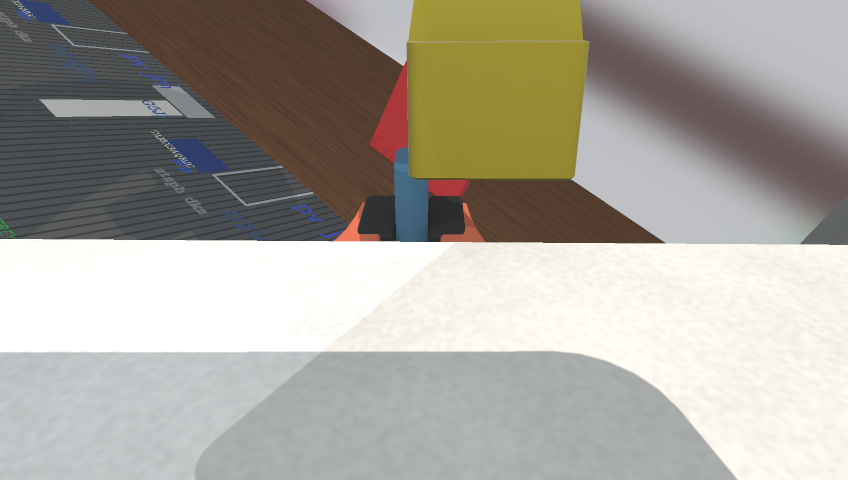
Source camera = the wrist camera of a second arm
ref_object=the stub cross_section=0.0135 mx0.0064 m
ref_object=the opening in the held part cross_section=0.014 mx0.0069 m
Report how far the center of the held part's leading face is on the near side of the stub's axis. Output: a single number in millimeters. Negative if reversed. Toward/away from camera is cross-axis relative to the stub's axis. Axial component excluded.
32.8
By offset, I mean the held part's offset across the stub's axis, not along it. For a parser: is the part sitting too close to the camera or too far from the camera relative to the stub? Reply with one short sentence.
It is too close to the camera.
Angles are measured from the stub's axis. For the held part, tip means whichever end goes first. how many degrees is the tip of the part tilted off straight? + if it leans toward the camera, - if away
+6.6°
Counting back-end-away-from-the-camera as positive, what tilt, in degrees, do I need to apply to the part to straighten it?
-6.6 degrees
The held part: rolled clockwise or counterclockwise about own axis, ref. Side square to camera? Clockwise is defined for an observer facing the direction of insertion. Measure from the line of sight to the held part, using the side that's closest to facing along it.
counterclockwise
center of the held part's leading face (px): [483, 152]
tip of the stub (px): [411, 158]
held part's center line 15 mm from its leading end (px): [488, 25]
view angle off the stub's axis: 68.7°
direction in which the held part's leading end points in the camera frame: [0.01, 0.92, 0.38]
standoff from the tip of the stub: 13.7 mm
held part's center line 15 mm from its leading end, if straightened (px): [489, 26]
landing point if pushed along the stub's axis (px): [478, 245]
